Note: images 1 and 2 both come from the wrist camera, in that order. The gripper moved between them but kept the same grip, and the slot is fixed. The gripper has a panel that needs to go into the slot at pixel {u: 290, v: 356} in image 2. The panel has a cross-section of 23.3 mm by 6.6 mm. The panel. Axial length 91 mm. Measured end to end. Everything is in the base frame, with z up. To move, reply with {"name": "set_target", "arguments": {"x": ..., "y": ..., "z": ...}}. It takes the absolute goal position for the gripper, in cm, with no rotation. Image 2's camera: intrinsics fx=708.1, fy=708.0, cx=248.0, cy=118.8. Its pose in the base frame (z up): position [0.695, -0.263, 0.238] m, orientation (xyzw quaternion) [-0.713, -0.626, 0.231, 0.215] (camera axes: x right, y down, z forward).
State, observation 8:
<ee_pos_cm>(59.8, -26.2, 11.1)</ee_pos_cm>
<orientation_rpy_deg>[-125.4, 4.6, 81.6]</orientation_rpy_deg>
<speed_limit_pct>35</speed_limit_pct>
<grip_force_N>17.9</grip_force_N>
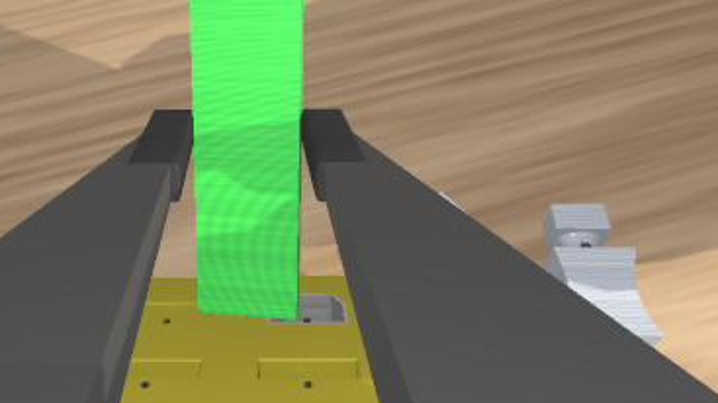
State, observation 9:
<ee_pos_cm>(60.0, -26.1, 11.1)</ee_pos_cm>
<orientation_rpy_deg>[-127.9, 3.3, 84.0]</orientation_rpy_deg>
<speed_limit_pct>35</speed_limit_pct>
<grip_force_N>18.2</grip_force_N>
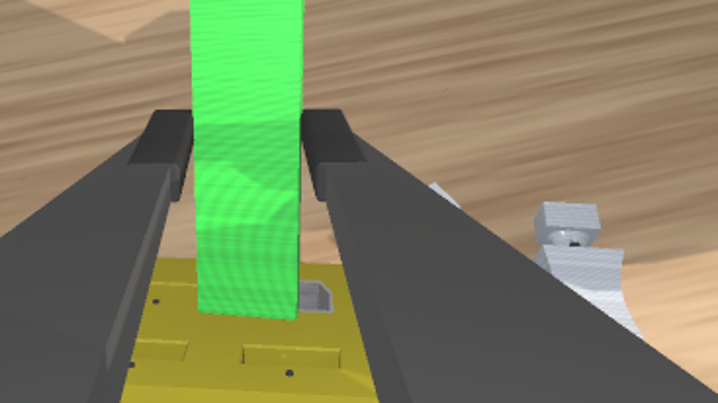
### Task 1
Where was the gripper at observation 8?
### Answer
(59.8, -26.2, 11.1)

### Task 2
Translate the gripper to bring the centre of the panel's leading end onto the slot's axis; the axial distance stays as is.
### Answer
{"name": "set_target", "arguments": {"x": 60.0, "y": -25.1, "z": 11.0}}

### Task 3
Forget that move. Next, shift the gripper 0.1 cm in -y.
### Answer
{"name": "set_target", "arguments": {"x": 60.0, "y": -26.2, "z": 11.1}}
